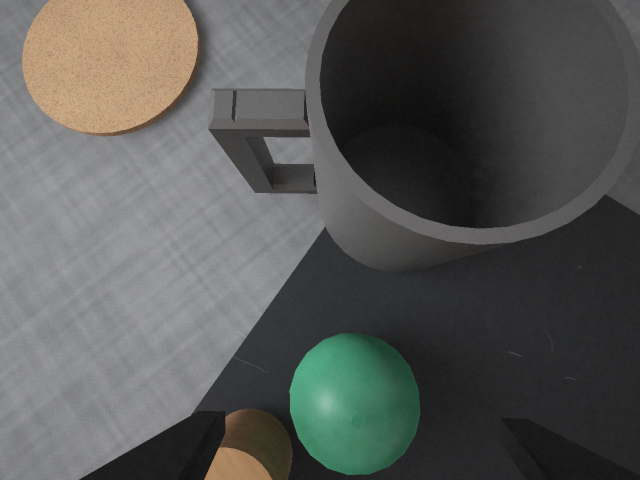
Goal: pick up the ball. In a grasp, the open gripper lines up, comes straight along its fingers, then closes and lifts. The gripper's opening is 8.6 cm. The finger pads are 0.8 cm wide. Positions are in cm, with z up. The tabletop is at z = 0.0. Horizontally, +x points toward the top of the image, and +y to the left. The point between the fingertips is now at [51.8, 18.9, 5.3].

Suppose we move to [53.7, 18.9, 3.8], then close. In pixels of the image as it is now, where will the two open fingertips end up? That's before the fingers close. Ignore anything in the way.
[238, 354] and [473, 358]

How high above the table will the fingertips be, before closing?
3.8 cm

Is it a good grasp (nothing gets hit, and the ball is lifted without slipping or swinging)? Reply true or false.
false

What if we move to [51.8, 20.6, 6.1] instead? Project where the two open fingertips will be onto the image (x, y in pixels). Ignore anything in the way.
[160, 430] and [450, 437]

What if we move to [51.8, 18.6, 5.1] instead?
[234, 419] and [502, 425]

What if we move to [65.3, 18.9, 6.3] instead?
[233, 21] and [481, 19]

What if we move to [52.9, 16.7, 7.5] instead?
[286, 408] and [622, 416]
